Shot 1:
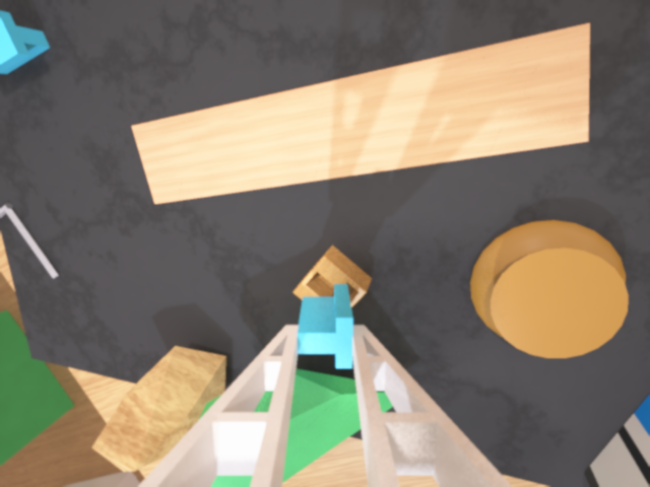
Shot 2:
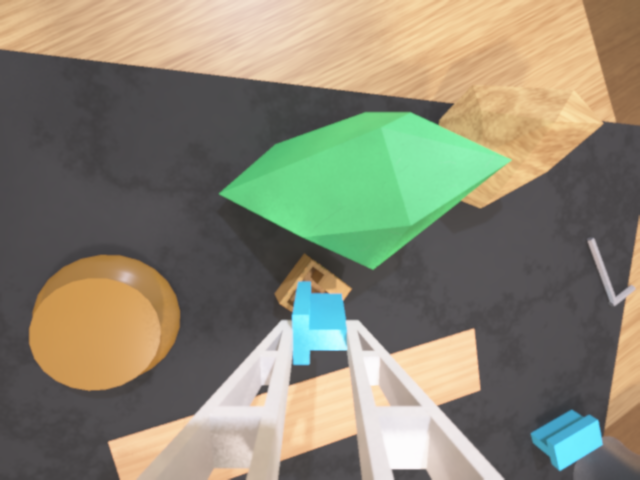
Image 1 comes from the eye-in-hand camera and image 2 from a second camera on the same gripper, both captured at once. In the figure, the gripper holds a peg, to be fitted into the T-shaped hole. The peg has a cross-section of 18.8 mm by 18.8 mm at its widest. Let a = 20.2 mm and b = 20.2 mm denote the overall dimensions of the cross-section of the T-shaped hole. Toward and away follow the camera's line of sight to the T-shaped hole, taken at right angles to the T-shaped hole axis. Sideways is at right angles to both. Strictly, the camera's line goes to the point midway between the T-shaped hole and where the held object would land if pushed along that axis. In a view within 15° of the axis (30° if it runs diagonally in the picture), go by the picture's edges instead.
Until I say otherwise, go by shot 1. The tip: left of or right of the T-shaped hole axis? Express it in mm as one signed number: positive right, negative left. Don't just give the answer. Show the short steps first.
Tip at (325, 304), T-shaped hole at (328, 292)
Gap along the axis ≈ 10.5 mm
Pushed straight in, it lands at (330, 294)
Its miss has a component of 3.1 px right
Scale that way ≈ 2.22 px/mm
Offset = 3.1 / 2.22 = 1.4 mm
=> 1.4
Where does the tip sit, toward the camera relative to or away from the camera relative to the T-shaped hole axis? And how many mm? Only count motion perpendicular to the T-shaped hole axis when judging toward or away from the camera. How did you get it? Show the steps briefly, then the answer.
Shot 1: tip at (325, 304), T-shaped hole at (328, 292)
Shot 2: tip at (319, 301), T-shaped hole at (316, 296)
Let g be the gap along the axis, d the offset away from shot 1's camera, and s the offset to the right in shot 1
s ≈ 1.4 mm
In shot 1 it looks 5.2 mm out along the axis: 0.49 g + 0.87 d - 0.01 s = 5.2
In shot 2 it looks 2.8 mm out along the axis: 0.38 g - 0.39 d - 0.84 s = 2.8
Solving: g = 10.5 mm, d = 0.1 mm
=> Away, 0.1 mm
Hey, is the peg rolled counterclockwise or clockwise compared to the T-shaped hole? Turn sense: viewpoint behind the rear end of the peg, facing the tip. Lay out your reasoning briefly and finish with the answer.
Across its tip, its midline runs from (303, 304) to (346, 304)
Matched to the T-shaped hole, that would run from (307, 292) to (342, 317)
So it's rolled about 38° counterclockwise
=> Counterclockwise
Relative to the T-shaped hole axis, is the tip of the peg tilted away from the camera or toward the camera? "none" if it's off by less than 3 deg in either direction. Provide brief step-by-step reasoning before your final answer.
Tip at (325, 304)
30 mm back along its center line: (325, 338)
If it were straight, that would be at (303, 343)
The difference has a component of 13.5 px toward the camera
At about 2.34 px/mm, that's 13.5 / 2.34 = 5.8 mm
Its rear end leans asin(5.8 / 30) = 11° that way, so its tip points away from the camera
=> Away
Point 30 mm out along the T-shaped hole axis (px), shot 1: (308, 326)
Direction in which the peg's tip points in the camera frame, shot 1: [0.00, -0.23, 0.97]
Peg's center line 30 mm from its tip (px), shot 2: (320, 335)
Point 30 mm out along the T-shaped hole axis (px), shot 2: (336, 318)
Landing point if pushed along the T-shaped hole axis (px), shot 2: (314, 294)
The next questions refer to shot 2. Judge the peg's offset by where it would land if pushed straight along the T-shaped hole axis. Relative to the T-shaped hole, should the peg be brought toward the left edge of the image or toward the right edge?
It should be brought toward the right edge.
